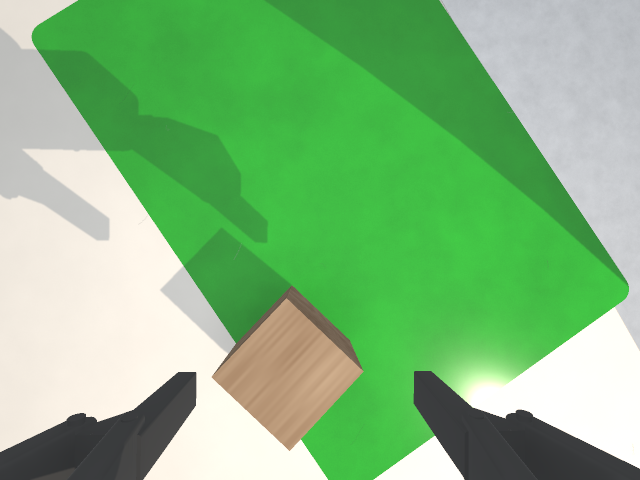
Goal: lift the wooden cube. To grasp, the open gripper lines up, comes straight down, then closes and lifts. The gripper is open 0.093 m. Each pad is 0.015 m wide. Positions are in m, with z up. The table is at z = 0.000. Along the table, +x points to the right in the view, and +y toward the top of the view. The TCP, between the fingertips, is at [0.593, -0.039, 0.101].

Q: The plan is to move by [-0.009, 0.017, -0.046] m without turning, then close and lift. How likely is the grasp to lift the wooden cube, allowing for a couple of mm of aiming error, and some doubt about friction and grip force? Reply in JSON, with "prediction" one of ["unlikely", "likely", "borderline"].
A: {"prediction": "unlikely"}

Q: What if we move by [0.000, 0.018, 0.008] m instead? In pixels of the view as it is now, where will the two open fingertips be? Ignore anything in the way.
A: [190, 353] and [419, 352]

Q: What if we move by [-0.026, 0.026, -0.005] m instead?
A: [139, 323] and [351, 324]

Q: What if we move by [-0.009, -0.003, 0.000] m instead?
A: [174, 396] and [392, 395]

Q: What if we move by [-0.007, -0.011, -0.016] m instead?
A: [192, 396] and [387, 395]

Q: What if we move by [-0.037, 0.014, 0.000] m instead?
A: [106, 356] and [328, 356]

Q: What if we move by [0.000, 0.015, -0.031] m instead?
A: [217, 333] and [394, 334]

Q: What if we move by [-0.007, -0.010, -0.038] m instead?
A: [208, 376] and [379, 375]
